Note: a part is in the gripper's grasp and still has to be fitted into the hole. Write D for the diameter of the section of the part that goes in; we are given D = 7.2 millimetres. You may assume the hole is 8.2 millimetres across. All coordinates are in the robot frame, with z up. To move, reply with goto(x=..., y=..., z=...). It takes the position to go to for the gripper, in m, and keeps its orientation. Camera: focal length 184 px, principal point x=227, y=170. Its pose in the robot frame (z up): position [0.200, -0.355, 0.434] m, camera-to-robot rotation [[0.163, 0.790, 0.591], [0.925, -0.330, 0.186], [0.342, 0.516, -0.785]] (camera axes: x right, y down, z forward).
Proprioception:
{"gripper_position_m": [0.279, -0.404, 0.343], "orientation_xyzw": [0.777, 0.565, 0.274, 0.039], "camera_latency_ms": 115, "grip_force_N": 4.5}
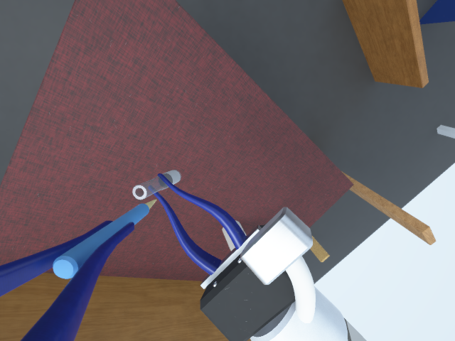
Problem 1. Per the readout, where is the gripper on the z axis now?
0.343 m
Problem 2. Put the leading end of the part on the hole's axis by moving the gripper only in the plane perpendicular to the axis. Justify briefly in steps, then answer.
Now at [0.279, -0.404, 0.343]
Move by [-0.007, -0.012, -0.009]
x: 0.279 - 0.007 = 0.272
y: -0.404 - 0.012 = -0.416
z: 0.343 - 0.009 = 0.334
=> goto(x=0.272, y=-0.416, z=0.334)
